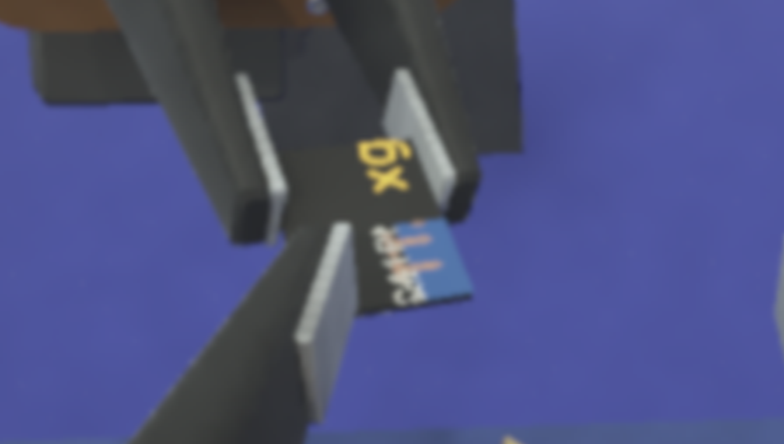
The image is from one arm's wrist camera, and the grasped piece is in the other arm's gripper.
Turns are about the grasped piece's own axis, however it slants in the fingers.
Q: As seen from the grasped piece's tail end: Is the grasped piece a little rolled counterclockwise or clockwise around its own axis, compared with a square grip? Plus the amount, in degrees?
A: clockwise, 4°
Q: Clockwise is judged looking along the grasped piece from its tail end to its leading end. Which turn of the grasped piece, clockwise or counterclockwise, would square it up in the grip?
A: counterclockwise
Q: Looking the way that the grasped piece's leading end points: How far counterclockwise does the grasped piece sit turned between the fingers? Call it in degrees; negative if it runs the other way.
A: -4
